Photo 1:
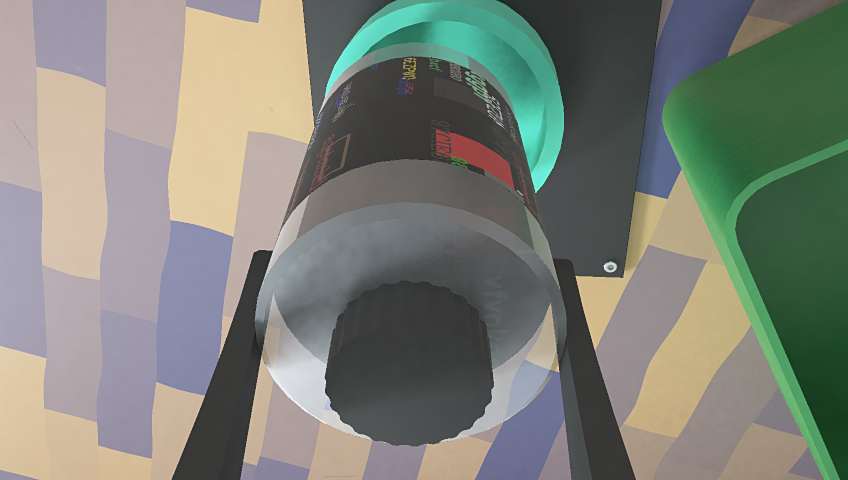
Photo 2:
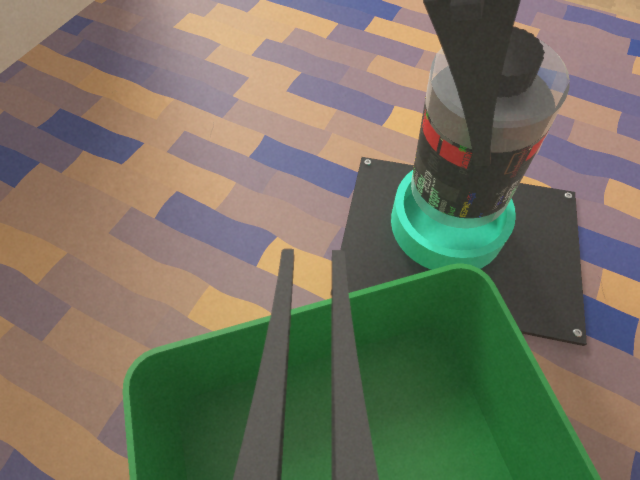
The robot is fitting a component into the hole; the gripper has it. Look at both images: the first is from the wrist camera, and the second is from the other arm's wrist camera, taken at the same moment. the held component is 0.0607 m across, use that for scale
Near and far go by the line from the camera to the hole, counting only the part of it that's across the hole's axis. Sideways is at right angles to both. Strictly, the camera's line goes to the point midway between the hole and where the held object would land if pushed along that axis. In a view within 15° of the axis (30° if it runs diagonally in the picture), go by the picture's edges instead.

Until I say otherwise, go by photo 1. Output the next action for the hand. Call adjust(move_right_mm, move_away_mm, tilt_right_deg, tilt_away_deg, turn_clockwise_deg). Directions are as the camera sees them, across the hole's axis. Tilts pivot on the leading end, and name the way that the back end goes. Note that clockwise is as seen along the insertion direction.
adjust(6.4, -1.7, -6, -2, 0)
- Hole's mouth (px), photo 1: [441, 126]
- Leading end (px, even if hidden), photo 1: [417, 139]
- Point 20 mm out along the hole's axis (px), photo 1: [436, 150]
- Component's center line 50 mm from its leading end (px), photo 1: [414, 224]
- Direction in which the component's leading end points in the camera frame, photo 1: [0.01, -0.54, 0.84]
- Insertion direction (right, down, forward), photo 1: [0.10, -0.49, 0.87]
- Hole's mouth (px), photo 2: [454, 205]
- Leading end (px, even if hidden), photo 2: [459, 187]
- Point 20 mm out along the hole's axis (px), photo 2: [462, 186]
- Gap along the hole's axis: 11.0 mm
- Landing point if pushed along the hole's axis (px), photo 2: [455, 197]
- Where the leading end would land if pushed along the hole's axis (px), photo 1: [421, 126]
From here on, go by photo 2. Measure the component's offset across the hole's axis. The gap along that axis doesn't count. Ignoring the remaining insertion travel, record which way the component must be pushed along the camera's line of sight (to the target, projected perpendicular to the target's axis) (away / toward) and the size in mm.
Toward, 6.4 mm
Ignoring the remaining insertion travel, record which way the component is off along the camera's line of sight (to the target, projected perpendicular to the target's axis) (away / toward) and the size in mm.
Away, 6.4 mm
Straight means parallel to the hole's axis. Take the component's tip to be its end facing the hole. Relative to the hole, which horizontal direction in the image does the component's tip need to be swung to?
Left
